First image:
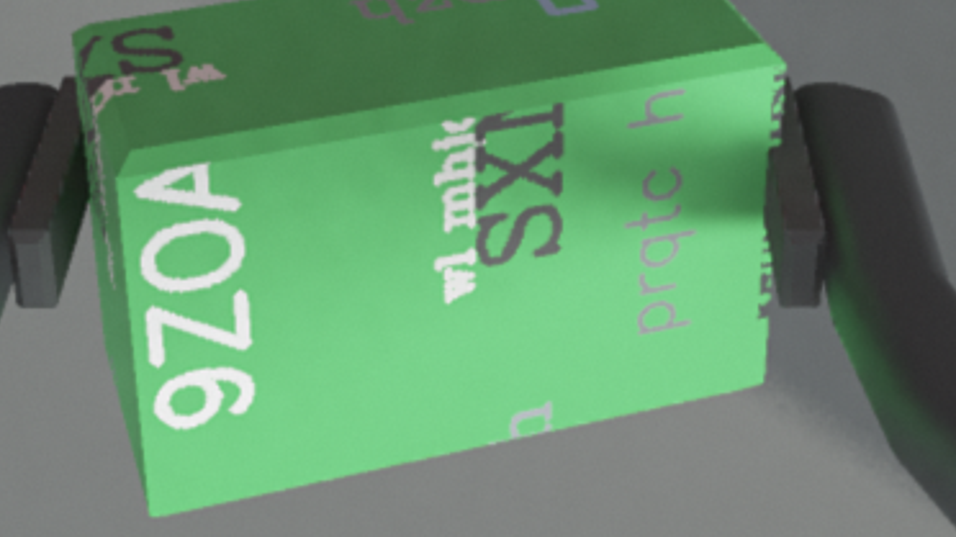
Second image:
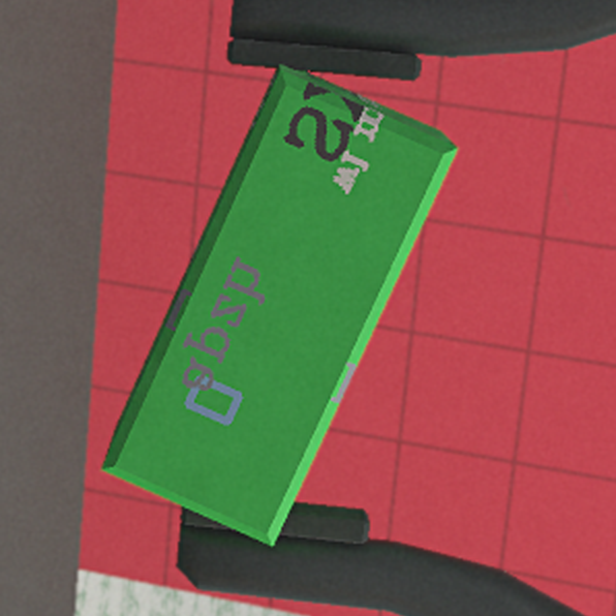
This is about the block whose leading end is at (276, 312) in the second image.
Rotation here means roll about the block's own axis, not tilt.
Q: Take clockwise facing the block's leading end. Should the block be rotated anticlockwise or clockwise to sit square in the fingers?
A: anticlockwise
